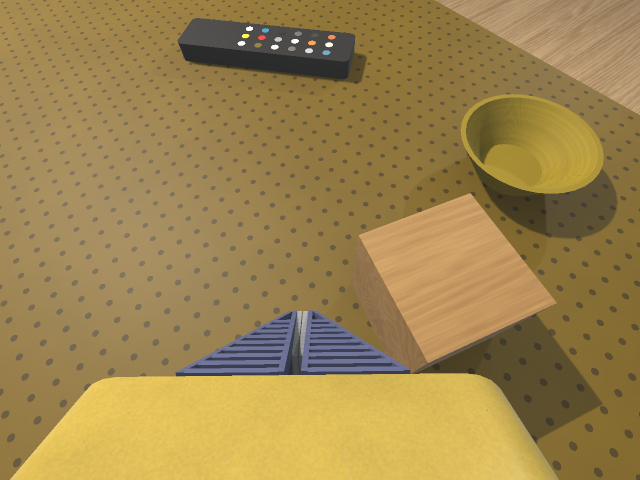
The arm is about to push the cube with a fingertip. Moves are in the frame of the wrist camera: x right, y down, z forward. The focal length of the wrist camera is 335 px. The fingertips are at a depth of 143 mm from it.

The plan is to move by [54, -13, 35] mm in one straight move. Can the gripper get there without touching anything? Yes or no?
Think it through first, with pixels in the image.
Path of the gripper's tip: [303, 324] to [408, 284]
Height above the table: 56 mm to 31 mm
After 28 mm, a finger hits the cube at [428, 363].
Answer: No

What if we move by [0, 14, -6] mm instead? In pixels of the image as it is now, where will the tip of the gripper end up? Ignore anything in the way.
[302, 362]

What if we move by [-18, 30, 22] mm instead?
[269, 375]
